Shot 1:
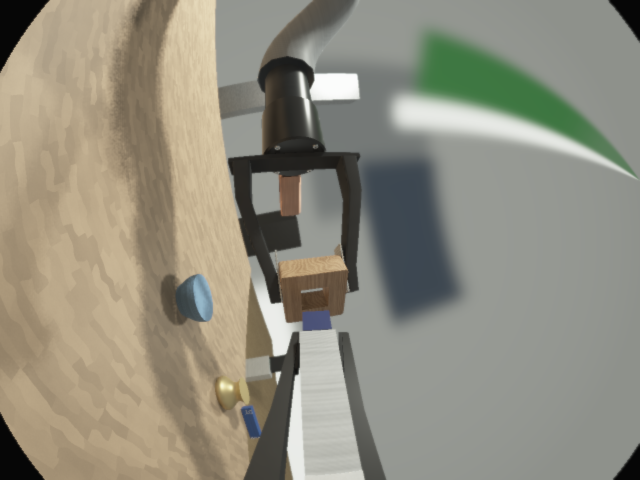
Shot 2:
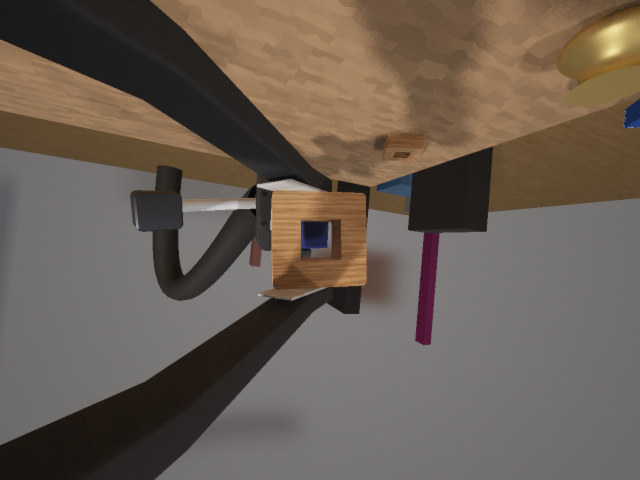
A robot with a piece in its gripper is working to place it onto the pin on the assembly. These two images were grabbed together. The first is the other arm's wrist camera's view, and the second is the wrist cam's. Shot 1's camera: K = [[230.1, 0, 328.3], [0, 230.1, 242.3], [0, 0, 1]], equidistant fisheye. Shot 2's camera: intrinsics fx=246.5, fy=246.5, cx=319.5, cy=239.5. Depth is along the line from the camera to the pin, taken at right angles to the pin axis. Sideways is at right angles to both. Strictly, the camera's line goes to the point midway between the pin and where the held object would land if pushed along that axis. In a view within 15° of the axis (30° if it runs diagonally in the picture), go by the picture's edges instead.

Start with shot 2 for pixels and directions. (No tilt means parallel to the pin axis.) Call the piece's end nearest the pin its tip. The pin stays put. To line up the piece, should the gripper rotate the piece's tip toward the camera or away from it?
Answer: Rotate the tip 11° toward the camera.
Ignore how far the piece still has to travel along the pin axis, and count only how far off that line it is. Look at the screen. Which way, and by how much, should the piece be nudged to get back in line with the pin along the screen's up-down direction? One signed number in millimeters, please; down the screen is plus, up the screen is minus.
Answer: -3 mm
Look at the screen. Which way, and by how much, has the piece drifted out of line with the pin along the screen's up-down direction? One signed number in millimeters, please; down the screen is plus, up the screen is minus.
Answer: +3 mm
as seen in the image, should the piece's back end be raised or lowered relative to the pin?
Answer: it should be lowered.
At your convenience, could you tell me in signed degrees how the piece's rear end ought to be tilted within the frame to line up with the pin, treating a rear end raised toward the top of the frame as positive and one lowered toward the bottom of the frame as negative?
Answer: -5°
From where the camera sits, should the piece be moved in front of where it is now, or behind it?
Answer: behind
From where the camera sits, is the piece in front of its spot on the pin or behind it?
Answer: in front
